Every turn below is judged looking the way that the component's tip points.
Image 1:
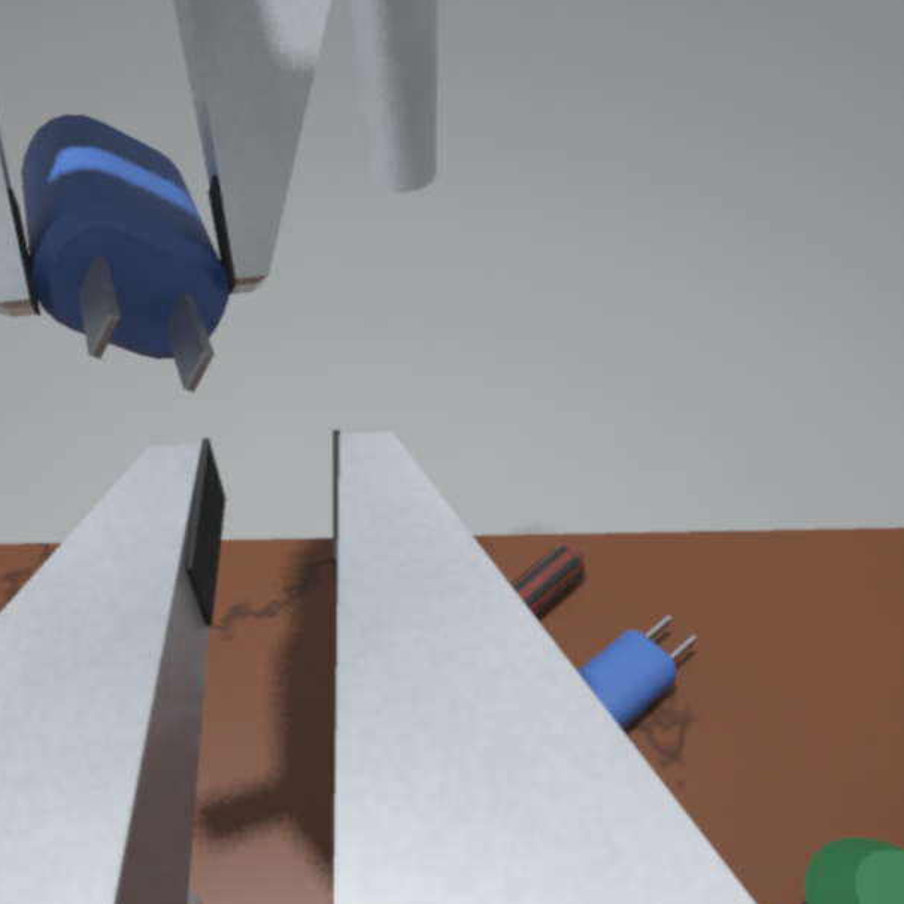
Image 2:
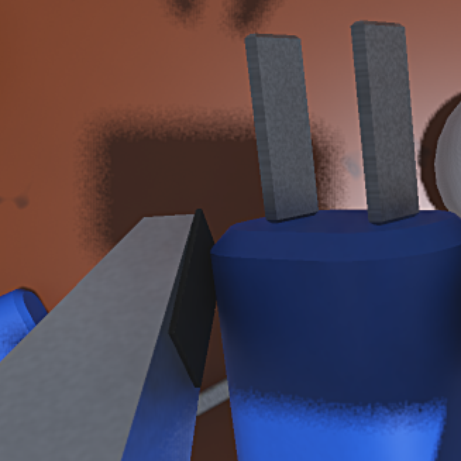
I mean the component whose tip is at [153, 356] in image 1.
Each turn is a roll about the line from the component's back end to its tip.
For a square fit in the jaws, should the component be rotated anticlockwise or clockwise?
clockwise
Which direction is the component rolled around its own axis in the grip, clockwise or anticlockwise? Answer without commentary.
anticlockwise
